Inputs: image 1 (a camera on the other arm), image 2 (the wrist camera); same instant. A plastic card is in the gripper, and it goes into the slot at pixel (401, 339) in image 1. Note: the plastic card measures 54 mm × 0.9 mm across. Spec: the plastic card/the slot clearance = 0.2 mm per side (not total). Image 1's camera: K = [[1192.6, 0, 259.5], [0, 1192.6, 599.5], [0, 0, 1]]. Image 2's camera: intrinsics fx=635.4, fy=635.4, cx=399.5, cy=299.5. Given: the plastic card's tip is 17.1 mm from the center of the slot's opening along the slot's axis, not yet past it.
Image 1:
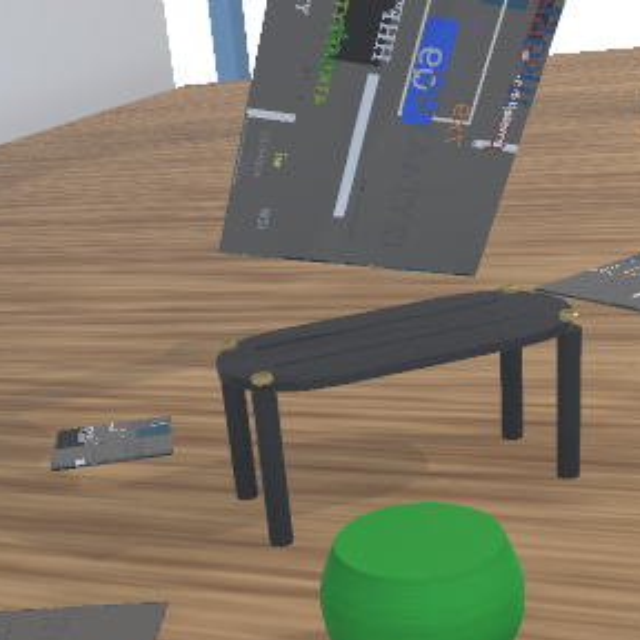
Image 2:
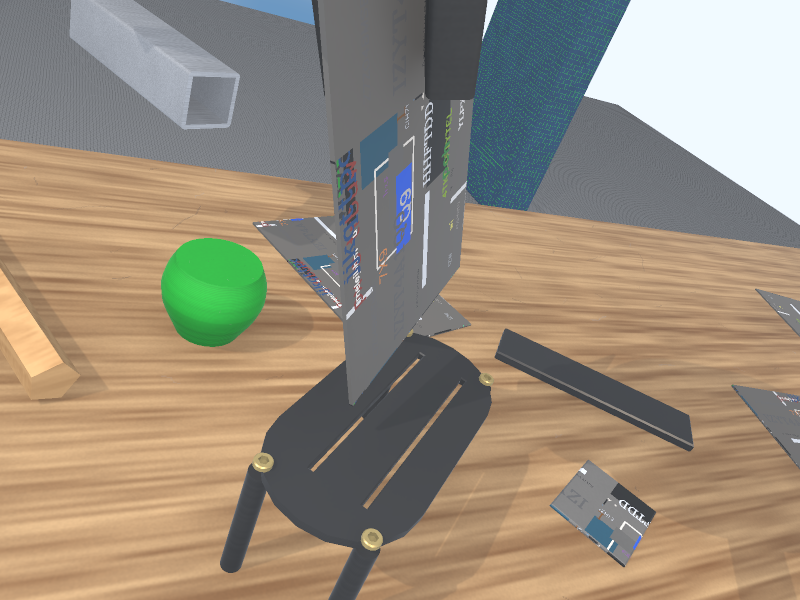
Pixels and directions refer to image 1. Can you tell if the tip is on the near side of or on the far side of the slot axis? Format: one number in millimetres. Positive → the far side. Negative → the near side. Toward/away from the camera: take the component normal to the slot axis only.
-4.9
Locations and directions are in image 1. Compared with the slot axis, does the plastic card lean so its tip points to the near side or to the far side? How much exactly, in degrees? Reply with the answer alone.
far side, 7 degrees
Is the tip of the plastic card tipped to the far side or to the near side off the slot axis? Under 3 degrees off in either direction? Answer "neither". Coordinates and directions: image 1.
far side
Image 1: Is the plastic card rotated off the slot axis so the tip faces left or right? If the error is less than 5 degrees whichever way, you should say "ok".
left
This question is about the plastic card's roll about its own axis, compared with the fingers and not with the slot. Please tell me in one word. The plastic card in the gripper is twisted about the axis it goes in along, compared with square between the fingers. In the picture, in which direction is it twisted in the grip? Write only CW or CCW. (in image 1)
CW
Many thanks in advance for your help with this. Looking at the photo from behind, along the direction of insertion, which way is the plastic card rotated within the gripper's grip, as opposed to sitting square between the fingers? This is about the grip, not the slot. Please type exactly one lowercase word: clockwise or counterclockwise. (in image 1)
clockwise
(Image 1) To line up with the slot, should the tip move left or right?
right
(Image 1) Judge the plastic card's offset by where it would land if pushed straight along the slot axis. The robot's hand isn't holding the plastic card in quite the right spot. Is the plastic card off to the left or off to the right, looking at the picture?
It's off to the left.
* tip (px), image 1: (351, 264)
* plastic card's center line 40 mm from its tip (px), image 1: (409, 46)
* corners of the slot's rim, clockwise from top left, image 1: (278, 363), (518, 314), (520, 316), (280, 365)
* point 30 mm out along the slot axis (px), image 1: (392, 186)
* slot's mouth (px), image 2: (374, 403)
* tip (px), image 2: (410, 328)
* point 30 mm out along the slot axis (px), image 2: (416, 304)
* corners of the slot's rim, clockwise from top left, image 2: (418, 354), (422, 356), (316, 467), (311, 464)
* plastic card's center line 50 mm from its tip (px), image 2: (414, 134)
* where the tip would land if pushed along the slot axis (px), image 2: (388, 380)
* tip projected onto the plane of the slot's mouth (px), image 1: (358, 350)
